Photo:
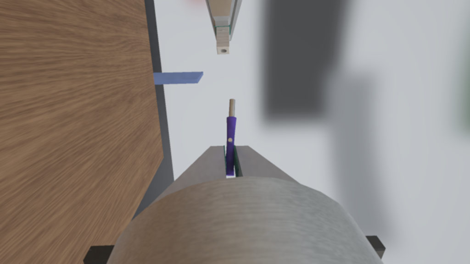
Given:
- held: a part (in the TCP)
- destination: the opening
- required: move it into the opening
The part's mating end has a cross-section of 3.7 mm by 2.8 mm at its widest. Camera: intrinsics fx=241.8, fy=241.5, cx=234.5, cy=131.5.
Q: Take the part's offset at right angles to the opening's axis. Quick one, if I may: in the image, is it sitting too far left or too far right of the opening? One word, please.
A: right
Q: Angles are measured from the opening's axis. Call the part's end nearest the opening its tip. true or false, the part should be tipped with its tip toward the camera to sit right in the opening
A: false
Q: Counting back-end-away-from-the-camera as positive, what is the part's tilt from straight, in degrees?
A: 3 degrees
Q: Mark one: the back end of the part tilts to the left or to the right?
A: left
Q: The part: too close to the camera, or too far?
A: Too far
